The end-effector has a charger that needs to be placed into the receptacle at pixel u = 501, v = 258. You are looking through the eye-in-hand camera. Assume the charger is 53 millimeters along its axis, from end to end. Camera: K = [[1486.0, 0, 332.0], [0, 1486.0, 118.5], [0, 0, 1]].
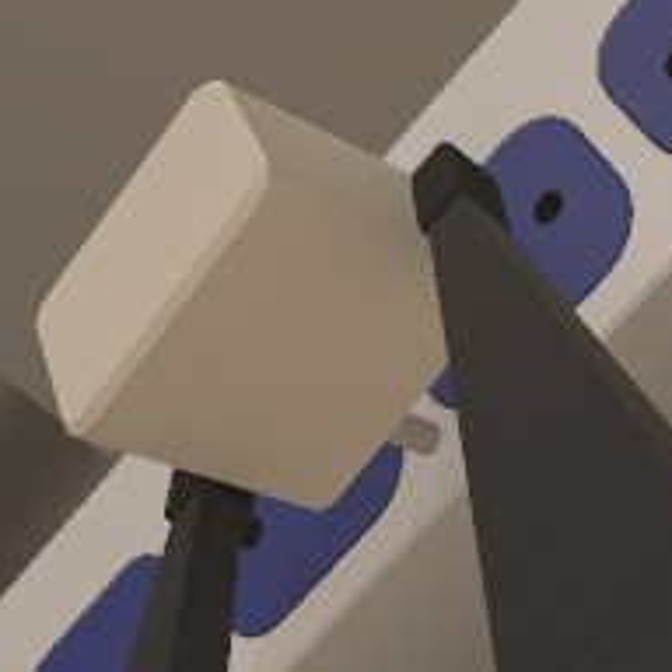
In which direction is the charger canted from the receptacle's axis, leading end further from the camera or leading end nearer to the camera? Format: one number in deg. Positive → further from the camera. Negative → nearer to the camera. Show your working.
If it were straight, the charger would be seen about 45° from end-on
It's seen about 47° from end-on
Its back end leans 47 - 45 = 2° further from the camera, so its leading end points nearer to the camera
Final answer: -2
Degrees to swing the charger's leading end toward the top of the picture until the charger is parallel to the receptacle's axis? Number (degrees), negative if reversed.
-3
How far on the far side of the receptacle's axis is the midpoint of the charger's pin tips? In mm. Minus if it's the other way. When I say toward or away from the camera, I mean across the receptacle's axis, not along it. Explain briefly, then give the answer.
Leading end at (476, 386), receptacle at (501, 258)
Gap along the axis ≈ 2.0 mm
Pushed straight in, it lands at (486, 391)
Its miss has a component of 47.8 px nearer to the camera
Scale that way ≈ 5.38 px/mm
Offset = 47.8 / 5.38 = 8.9 mm
Final answer: -8.9
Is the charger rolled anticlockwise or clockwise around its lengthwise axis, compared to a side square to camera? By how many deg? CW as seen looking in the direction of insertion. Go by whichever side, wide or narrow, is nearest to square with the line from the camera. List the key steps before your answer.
Across its leading end, its midline runs from (422, 451) to (532, 319)
Square to the camera, that would run from (443, 472) to (508, 301)
So it's rolled about 27° clockwise
Final answer: Clockwise, 27 degrees
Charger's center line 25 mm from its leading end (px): (330, 328)
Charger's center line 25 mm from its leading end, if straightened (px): (339, 318)
